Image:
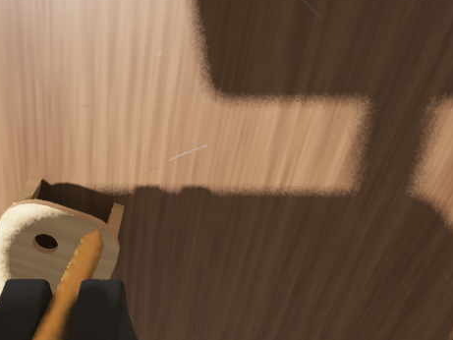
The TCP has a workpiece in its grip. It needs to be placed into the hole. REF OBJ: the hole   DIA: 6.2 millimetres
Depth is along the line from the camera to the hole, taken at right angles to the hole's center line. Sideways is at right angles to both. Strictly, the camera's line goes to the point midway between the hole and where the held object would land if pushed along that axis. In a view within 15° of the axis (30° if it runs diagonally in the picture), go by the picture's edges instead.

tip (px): (98, 229)
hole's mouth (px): (45, 244)
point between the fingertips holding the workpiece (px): (69, 295)
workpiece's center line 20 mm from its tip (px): (77, 279)
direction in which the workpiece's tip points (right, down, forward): [0.00, -0.42, 0.91]
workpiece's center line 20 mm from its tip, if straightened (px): (79, 294)
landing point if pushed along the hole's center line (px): (105, 205)
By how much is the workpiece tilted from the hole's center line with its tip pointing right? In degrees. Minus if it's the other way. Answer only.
4
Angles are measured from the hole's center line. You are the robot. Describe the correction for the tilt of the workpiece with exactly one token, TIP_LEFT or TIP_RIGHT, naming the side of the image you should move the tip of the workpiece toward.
TIP_LEFT
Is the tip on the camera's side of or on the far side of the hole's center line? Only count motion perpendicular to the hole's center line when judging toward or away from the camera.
camera's side
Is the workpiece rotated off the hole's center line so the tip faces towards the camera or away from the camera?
away
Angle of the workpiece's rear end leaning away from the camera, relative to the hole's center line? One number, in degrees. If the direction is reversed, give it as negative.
-8
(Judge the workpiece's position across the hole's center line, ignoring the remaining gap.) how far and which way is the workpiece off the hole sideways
10.1 mm right
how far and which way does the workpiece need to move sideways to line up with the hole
10.1 mm left
